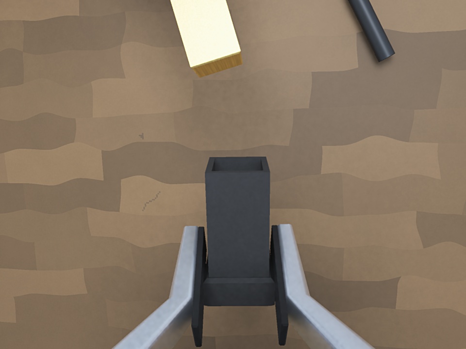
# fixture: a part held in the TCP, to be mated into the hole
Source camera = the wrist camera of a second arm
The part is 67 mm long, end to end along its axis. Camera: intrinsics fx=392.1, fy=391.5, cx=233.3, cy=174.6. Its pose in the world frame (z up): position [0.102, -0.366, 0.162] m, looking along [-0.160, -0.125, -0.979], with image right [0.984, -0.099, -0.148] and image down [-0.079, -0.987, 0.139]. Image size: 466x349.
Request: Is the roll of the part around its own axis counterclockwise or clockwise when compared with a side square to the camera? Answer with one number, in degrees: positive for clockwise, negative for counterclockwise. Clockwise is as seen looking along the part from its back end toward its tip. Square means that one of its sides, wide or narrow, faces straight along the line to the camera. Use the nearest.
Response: +2
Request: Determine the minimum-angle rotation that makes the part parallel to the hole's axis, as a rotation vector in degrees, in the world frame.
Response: [12, 1, -18]
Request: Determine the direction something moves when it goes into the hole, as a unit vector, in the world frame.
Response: [-0.11, -0.98, -0.15]
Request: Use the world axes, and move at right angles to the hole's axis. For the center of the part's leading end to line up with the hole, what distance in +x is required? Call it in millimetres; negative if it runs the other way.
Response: +4.4
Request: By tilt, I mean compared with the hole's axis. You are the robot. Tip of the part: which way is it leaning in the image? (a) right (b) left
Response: a
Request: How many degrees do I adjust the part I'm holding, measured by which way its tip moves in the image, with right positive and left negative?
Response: -15°
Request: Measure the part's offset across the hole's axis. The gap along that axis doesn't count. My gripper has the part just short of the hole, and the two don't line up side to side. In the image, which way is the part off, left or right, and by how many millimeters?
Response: Left, 4.5 mm
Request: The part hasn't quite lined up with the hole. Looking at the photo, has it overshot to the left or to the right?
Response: It has overshot to the left.
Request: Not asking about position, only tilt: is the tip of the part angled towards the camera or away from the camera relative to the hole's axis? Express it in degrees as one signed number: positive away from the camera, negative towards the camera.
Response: -15
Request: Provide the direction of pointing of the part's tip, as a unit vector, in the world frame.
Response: [0.20, -0.98, 0.06]
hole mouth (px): (237, 164)
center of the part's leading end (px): (218, 66)
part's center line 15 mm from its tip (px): (201, 8)
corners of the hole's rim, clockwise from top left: (214, 158), (260, 157), (263, 170), (211, 171)
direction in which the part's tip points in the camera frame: [0.29, 0.96, 0.03]
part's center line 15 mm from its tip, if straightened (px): (216, 2)
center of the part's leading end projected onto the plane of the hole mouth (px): (221, 164)
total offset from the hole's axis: 4.5 mm
